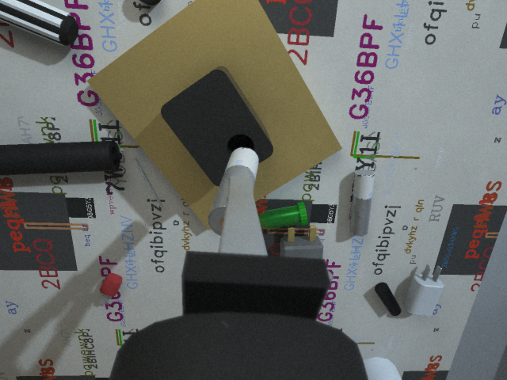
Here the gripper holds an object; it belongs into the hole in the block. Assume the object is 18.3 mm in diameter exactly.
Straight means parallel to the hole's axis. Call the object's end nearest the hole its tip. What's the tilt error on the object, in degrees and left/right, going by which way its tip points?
9° right
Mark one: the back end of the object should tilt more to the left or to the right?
right
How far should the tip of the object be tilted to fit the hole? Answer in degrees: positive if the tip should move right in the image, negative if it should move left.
-9°
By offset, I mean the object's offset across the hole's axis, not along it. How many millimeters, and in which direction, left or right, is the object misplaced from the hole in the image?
2.0 mm, right
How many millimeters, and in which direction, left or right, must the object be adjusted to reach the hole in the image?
2.0 mm, left
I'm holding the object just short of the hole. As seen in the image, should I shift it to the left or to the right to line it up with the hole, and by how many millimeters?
To the left, 2.0 mm
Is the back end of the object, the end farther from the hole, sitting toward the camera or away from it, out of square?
Away from it
